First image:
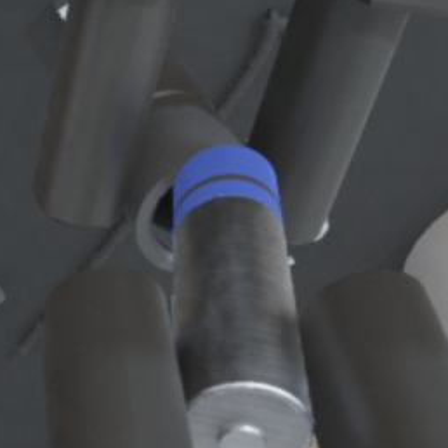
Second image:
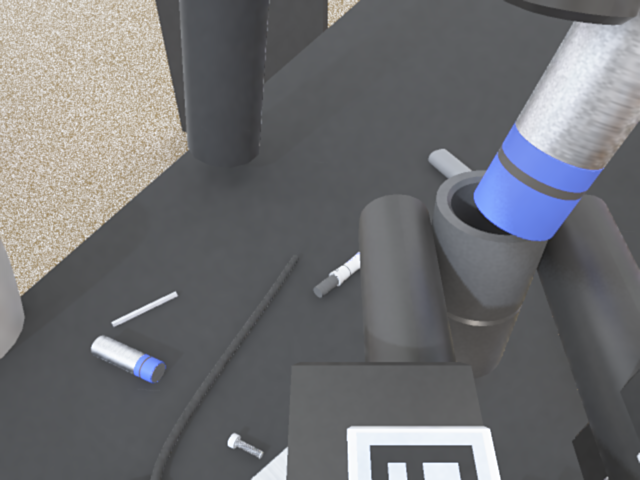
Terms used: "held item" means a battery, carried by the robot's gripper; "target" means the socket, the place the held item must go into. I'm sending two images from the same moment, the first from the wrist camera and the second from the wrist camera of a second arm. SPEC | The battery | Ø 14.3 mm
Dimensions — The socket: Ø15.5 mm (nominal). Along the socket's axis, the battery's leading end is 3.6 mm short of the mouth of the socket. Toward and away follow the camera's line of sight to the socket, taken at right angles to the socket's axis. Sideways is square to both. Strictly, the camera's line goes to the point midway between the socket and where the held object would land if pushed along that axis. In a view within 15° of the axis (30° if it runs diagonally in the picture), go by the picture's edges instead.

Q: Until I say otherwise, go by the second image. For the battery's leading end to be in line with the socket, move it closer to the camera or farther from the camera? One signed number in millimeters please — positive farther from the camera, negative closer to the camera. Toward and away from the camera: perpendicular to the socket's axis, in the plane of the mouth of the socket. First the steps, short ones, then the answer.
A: The second image: tip at [512, 213], socket at [494, 203]
The first image: tip at [224, 188], socket at [203, 217]
Let g be the gap along the axis, d the offset away from the second image's camera, and s the offset to the right in the second image
s ≈ 3.3 mm
In the second image it looks -0.9 mm out along the axis: 0.81 g + 0.59 d - 0.01 s = -0.9
In the first image it looks 4.5 mm across the axis (right is positive): -0.92 d - 0.39 s = 4.5
Solving: g = 3.5 mm, d = -6.3 mm
=> 6.3
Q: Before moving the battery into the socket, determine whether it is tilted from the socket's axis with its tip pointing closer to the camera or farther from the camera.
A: closer
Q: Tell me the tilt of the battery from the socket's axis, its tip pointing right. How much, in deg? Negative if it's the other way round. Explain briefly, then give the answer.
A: Tip at [512, 213]
20 mm back along its center line: [584, 105]
If it were straight, that would be at [547, 102]
The difference has a component of 37.3 px right
At about 7.59 px/mm, that's 37.3 / 7.59 = 4.9 mm
Its rear end leans asin(4.9 / 20) = 14° that way, so its tip points left
=> -14
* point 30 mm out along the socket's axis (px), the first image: [277, 344]
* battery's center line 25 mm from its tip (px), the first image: [231, 292]
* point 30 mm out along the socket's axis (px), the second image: [541, 36]
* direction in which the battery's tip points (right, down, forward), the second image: [-0.29, 0.74, 0.61]
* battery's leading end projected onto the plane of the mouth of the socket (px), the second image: [507, 229]
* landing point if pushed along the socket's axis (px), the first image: [216, 176]
